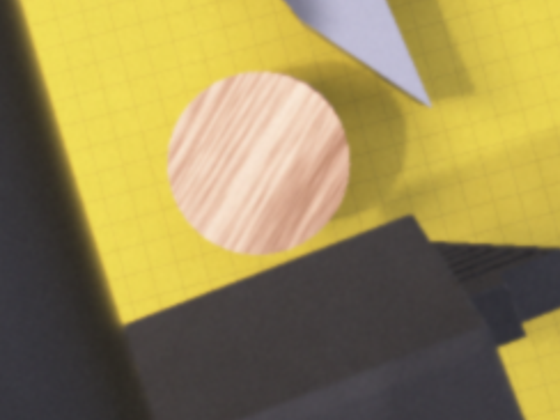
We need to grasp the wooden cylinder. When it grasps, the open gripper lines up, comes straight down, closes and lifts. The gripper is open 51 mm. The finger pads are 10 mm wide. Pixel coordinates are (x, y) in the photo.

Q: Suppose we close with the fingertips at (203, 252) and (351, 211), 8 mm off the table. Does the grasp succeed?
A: No
